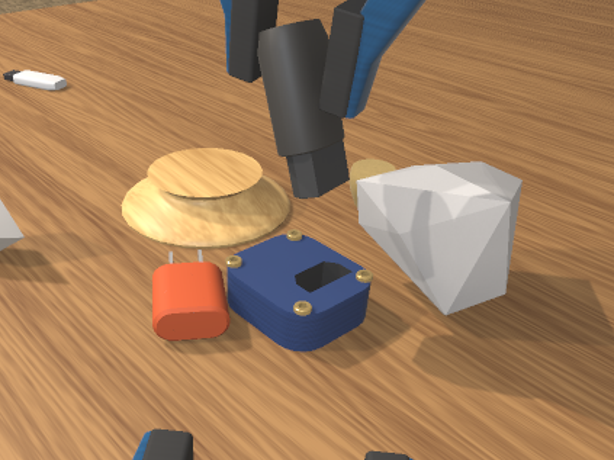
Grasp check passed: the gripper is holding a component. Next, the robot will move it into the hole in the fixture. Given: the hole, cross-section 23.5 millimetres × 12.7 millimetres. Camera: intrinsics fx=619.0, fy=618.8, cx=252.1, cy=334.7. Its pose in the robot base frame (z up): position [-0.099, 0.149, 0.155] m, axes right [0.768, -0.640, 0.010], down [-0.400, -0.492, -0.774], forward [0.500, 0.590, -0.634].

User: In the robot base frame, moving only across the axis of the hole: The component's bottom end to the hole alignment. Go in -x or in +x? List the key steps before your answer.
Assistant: Move right ≈ 3.0 mm, along [0.68, -0.73, 0.00]
Move away from the camera ≈ 3.0 mm, along [0.73, 0.68, 0.00]
x: 3.0 × 0.68 + 3.0 × 0.73 = 4.2 mm
Answer: +x

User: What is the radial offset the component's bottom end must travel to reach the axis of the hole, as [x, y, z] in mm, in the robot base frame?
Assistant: [4.2, -0.2, 0.0]

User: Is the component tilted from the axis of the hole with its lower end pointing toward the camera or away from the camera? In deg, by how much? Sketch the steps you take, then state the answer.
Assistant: If it were straight, the component would be seen about 64° from end-on
It's seen about 79° from end-on
Its back end leans 79 - 64 = 15° away from the camera, so its lower end points toward the camera
Answer: Toward, 15 degrees

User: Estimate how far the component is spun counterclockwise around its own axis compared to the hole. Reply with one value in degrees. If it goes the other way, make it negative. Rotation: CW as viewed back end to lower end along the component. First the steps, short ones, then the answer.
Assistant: Across its lower end, its midline runs from [305, 191] to [335, 188]
Matched to the hole, that would run from [308, 190] to [332, 189]
So it's rolled about 17° counterclockwise
Answer: 17

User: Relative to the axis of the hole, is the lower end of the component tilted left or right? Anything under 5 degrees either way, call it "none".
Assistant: Right

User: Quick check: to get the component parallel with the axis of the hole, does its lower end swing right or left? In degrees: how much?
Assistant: Left, 15 degrees

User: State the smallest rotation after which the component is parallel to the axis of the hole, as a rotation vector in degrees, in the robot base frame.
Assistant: [21, 0, 0]
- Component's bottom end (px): [320, 189]
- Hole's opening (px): [320, 275]
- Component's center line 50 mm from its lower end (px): [292, 37]
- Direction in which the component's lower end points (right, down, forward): [0.22, 0.90, 0.38]
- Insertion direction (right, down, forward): [-0.01, 0.77, 0.63]
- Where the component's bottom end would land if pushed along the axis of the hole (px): [312, 278]
